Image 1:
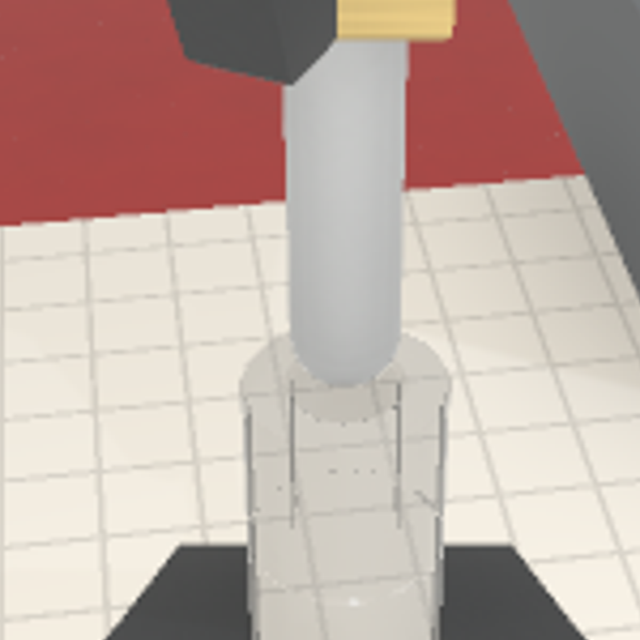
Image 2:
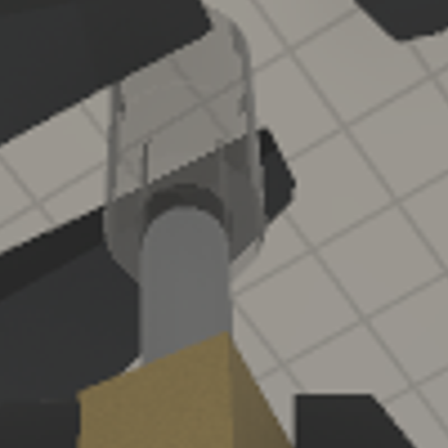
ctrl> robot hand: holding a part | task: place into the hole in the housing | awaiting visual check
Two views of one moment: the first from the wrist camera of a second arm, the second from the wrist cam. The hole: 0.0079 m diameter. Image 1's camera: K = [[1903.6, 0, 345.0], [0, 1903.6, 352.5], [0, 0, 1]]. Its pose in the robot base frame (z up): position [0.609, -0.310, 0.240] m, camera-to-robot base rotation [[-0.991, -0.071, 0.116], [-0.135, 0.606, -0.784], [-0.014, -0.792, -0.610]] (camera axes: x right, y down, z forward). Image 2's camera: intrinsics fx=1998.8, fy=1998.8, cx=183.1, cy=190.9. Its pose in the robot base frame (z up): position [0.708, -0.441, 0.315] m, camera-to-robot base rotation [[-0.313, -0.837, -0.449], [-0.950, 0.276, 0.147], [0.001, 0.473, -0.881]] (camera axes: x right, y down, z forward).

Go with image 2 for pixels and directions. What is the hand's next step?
It's lined up and straight, so slide it straight in.
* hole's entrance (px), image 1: (345,382)
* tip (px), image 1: (345,374)
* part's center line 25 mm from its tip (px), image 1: (344,56)
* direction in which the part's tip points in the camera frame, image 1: [0.00, 0.79, 0.61]
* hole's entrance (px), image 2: (184,225)
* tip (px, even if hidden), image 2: (185,229)
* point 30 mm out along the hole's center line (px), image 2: (188,419)
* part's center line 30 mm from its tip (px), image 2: (188,424)
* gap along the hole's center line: 0.8 mm
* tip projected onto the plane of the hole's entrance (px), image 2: (185,225)
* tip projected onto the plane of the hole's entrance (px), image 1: (345,382)
